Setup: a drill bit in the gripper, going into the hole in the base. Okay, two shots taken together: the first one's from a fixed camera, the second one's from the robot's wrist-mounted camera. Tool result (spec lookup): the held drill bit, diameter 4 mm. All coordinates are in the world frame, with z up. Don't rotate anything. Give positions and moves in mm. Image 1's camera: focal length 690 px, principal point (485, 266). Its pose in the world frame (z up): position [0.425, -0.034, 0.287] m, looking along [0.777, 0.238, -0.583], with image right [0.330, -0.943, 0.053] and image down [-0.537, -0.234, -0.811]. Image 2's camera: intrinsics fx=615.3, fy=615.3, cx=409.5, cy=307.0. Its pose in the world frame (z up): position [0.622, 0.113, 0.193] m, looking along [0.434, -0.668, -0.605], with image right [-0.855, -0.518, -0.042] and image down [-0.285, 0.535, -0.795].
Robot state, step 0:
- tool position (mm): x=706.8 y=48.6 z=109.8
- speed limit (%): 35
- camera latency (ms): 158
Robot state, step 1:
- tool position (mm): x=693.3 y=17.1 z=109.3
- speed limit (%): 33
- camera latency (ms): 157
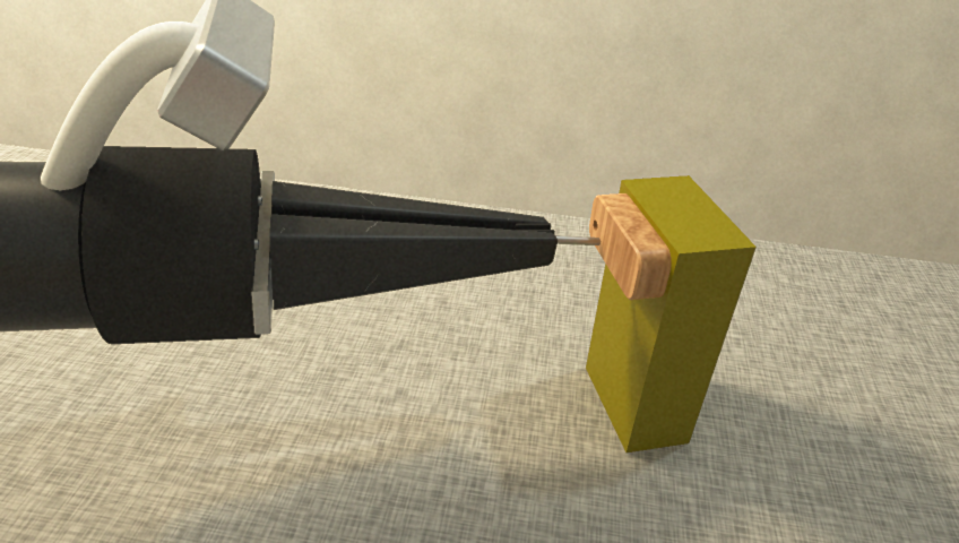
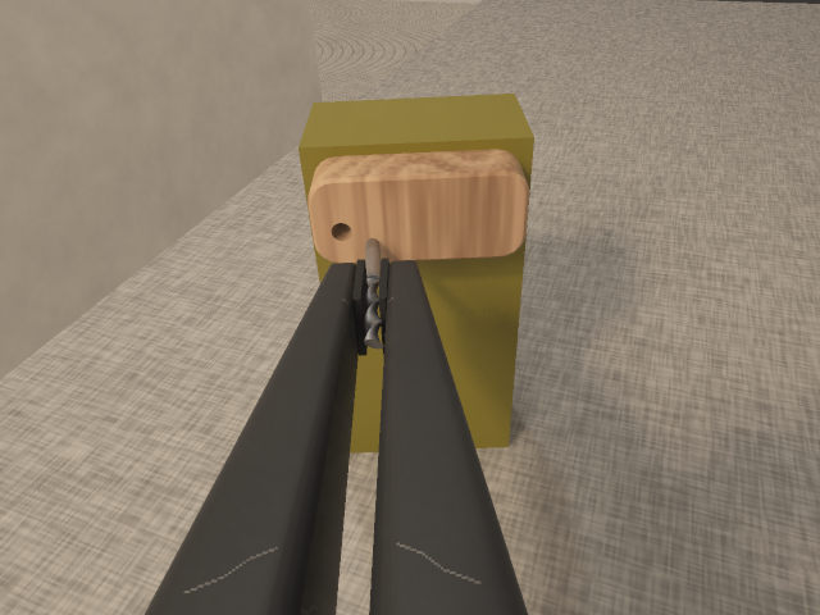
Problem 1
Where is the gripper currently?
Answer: x=693.3 y=17.1 z=109.3

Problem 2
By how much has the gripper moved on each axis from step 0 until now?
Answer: x=-13.5 y=-31.5 z=-0.5
